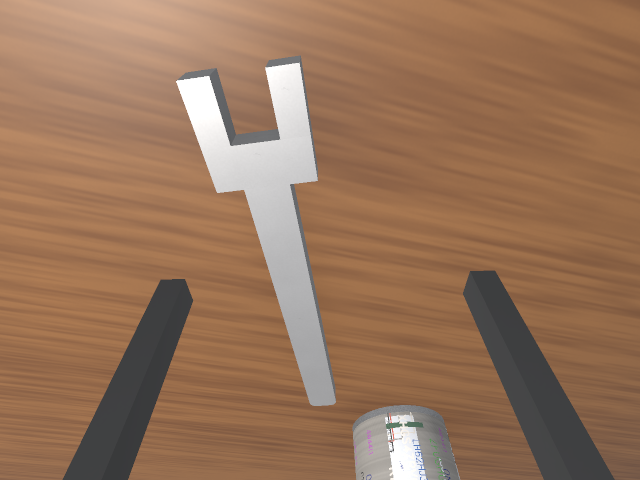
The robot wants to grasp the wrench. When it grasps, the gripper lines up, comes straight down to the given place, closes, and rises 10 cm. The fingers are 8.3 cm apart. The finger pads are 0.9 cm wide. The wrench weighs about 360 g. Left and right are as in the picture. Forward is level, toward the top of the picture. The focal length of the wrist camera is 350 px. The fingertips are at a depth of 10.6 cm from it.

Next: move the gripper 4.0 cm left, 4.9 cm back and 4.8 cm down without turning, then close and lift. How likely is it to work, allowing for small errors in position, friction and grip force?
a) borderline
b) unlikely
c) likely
c
